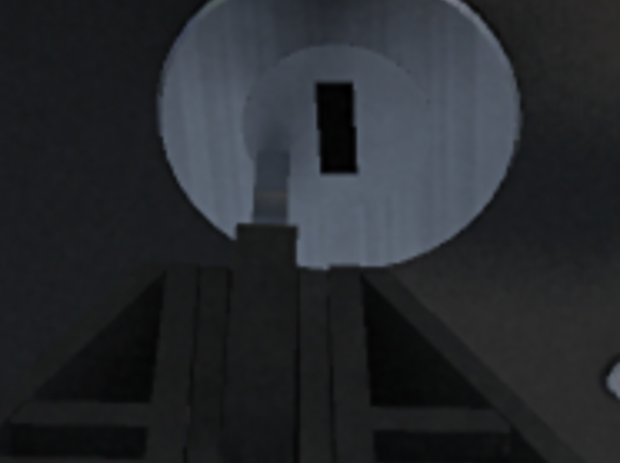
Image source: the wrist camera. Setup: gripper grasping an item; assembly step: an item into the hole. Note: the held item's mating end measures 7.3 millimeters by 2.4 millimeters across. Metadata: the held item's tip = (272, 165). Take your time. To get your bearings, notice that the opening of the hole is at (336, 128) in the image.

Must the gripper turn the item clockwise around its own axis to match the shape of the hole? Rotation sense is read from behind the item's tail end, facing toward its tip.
No

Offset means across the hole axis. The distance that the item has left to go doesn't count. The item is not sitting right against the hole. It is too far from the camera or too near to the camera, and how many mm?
Too far from the camera, by 3.4 mm.

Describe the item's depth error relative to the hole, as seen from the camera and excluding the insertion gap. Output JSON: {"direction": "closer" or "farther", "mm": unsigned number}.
{"direction": "farther", "mm": 3.4}

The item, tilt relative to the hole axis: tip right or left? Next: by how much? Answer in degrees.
3 degrees left

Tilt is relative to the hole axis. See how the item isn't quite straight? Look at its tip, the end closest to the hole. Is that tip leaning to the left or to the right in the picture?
Left

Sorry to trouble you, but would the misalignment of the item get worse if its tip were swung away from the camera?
Yes

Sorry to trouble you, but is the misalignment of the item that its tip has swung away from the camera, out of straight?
Yes
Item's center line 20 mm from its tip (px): (265, 329)
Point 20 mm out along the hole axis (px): (321, 305)
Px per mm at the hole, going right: 14.3
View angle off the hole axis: 32 degrees
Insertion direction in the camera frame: [0.08, -0.62, 0.78]

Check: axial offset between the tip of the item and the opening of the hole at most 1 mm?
Yes
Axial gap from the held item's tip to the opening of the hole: 0.3 mm
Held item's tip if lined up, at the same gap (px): (336, 131)
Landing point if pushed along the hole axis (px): (272, 162)
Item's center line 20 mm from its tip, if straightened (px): (248, 344)
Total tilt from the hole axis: 5 degrees
